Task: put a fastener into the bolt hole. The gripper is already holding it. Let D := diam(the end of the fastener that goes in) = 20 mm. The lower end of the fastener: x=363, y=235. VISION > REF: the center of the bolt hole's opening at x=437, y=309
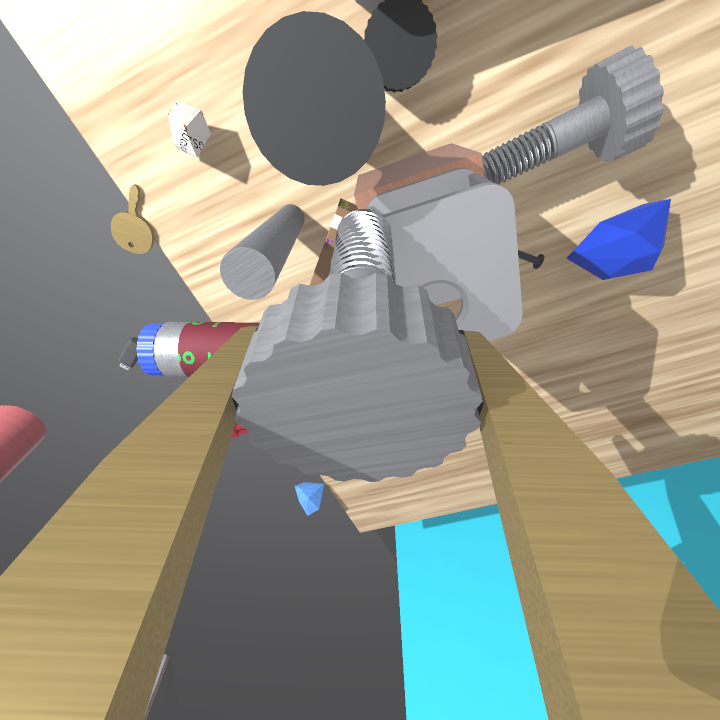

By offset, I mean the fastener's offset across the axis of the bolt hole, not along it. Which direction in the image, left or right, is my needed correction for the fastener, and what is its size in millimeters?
Right, 21.3 mm
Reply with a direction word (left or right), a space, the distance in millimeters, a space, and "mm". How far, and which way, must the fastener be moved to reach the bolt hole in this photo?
right 21.3 mm
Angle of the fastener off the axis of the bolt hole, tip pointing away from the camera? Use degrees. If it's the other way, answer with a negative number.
-10
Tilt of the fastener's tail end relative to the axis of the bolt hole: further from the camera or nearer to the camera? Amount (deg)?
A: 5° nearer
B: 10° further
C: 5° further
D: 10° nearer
B
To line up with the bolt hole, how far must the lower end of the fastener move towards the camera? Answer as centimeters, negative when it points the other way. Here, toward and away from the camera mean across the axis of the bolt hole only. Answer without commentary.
-3.77
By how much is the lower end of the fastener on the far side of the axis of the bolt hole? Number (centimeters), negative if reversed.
-3.77
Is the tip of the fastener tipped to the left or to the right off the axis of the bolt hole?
right
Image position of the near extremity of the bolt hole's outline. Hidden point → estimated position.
x=433, y=285
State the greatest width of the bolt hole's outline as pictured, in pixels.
54
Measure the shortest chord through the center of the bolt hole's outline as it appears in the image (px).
46
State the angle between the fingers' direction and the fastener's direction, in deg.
0
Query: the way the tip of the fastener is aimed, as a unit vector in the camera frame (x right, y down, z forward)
[0.03, -0.70, 0.72]
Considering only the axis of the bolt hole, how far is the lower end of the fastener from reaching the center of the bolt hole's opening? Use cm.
0.46 cm
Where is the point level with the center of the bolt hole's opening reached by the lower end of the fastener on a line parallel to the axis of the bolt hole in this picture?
x=364, y=231
